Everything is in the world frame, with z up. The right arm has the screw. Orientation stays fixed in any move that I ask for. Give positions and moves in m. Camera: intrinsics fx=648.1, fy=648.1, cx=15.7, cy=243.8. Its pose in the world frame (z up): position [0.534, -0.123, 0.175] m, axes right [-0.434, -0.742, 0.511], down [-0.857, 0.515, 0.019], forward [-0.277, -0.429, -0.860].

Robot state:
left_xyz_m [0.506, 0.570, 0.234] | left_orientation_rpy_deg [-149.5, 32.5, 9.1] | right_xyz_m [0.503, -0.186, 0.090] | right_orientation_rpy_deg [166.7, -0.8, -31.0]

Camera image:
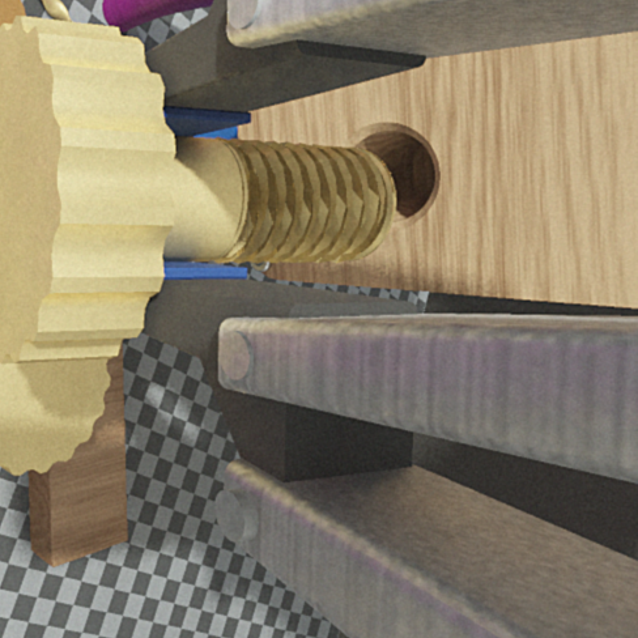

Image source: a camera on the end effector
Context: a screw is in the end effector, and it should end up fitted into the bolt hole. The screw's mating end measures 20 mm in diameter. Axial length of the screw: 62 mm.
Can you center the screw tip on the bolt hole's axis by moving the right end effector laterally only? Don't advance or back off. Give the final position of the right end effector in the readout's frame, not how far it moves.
[0.505, -0.187, 0.070]

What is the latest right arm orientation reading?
[166.7, -0.8, -31.0]
